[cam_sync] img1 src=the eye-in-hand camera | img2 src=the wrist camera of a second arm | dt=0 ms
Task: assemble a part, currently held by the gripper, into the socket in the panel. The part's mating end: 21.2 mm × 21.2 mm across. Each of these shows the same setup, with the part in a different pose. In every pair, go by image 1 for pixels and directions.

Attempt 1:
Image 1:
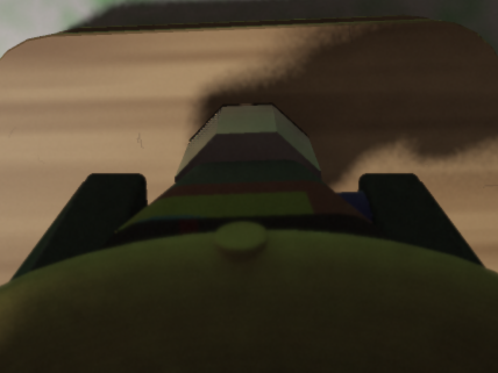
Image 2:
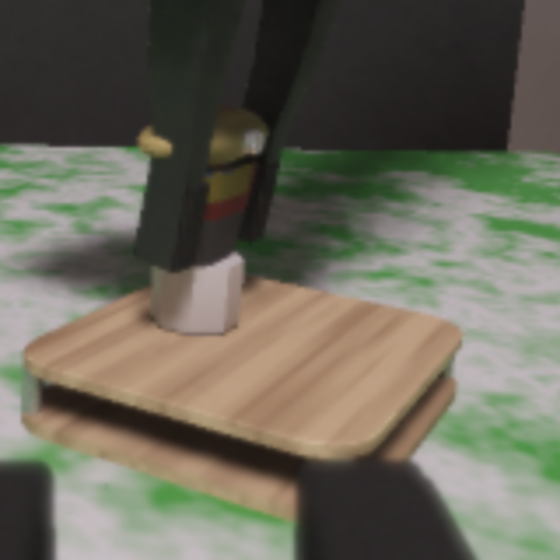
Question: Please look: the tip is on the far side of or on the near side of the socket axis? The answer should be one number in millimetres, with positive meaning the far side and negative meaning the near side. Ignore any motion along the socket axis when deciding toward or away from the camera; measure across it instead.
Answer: 0.0

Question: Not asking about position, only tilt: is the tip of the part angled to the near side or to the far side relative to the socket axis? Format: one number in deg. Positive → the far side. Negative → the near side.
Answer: 0
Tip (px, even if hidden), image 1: (249,162)
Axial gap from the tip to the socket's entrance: 0.2 mm

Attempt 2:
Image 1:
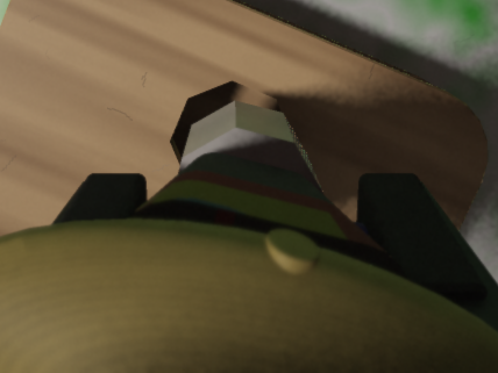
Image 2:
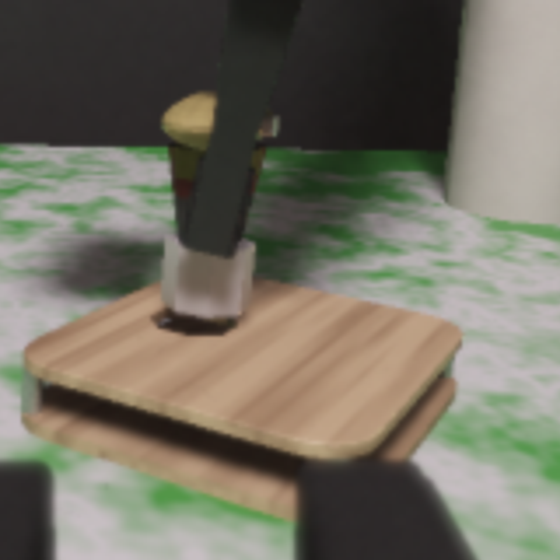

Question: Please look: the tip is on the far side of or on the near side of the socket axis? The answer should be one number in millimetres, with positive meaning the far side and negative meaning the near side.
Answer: 2.1

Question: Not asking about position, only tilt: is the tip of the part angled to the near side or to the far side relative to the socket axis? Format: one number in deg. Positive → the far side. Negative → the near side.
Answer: -1
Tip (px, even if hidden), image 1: (243,160)
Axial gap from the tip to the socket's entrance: 3.7 mm

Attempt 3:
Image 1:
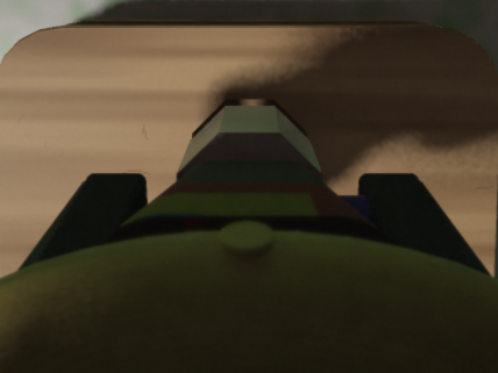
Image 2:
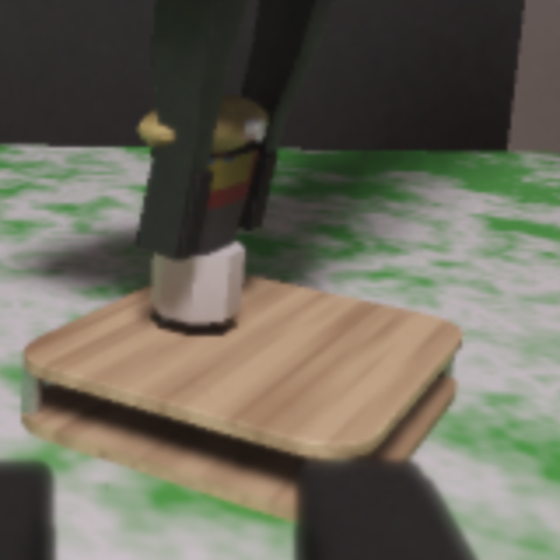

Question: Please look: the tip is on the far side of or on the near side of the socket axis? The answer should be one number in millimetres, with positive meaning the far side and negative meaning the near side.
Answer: 0.0

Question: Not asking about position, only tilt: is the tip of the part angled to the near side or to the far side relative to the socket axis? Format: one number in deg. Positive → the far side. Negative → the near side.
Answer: 0
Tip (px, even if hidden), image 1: (250,162)
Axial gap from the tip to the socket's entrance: 3.1 mm

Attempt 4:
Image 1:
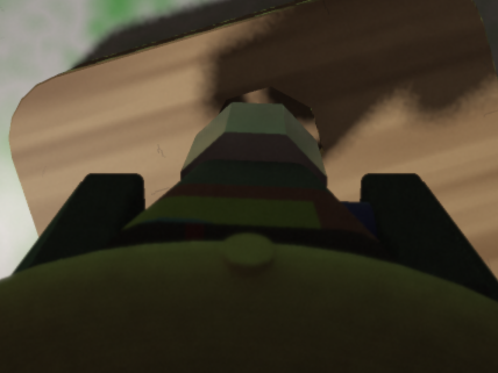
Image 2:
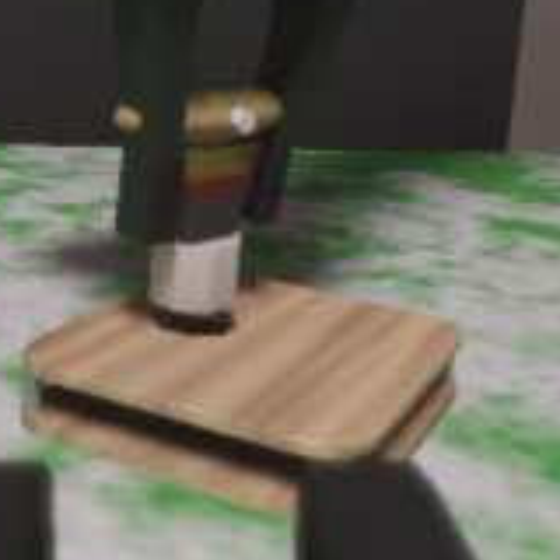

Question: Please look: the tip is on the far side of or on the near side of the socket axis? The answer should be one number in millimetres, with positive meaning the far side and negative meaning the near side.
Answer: 0.2

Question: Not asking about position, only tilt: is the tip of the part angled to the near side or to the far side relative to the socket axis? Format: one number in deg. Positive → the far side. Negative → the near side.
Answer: -2
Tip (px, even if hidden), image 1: (255,158)
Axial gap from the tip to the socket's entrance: 6.4 mm

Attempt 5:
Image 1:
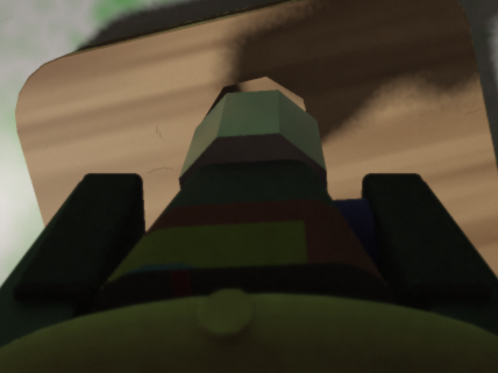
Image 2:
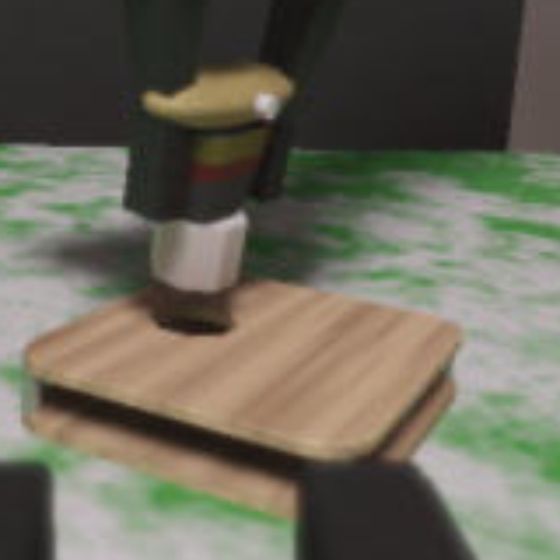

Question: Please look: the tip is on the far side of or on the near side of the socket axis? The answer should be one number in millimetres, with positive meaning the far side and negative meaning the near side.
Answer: -1.7

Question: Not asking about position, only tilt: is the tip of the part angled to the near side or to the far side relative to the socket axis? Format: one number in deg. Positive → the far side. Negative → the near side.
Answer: -9
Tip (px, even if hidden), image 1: (258,144)
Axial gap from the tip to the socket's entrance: 12.3 mm

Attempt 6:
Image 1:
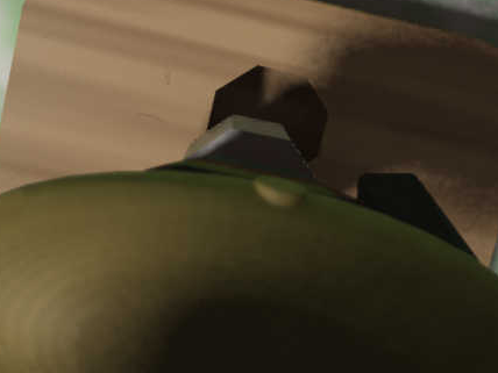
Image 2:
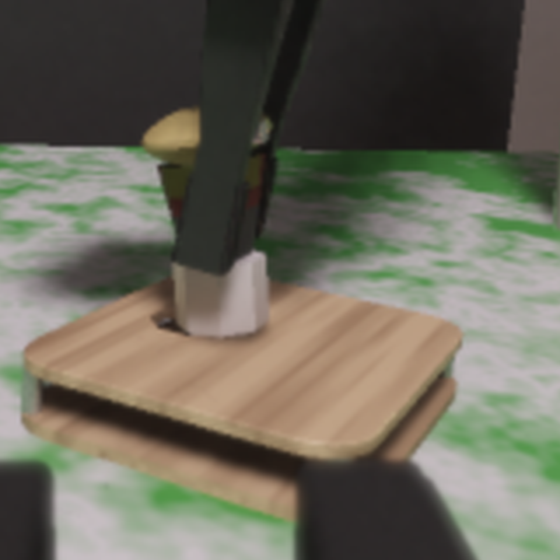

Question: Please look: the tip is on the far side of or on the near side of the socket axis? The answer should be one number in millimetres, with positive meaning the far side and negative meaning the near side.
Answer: 8.5

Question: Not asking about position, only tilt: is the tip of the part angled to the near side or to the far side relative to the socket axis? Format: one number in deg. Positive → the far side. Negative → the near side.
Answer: 9
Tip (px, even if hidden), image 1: (244,176)
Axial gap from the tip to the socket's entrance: 1.7 mm
